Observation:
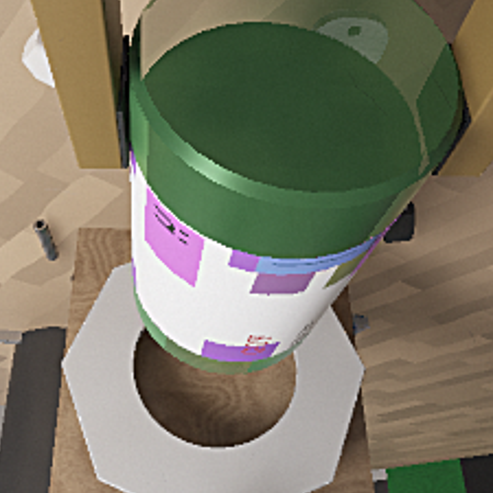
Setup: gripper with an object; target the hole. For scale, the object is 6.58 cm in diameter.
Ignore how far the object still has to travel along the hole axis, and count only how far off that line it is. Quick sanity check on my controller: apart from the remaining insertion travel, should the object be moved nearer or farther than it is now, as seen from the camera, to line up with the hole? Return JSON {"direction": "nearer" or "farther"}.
{"direction": "nearer"}

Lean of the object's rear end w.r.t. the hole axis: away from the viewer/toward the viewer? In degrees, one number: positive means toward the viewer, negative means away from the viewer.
1

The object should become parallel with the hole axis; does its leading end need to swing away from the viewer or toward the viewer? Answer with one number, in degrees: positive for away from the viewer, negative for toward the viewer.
-1

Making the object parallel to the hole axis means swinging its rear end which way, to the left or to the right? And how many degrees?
Left, 3 degrees

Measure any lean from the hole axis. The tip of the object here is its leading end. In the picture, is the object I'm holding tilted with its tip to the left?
Yes
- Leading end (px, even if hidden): (226, 284)
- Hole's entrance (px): (215, 362)
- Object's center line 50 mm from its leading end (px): (248, 213)
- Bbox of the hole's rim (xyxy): [133, 287, 298, 447]
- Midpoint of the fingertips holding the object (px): (277, 134)
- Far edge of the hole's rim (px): (229, 289)
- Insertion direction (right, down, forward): [-0.02, 0.48, 0.88]
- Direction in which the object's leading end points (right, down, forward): [-0.07, 0.45, 0.89]
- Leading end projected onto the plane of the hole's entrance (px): (217, 331)
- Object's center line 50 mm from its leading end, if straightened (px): (239, 208)
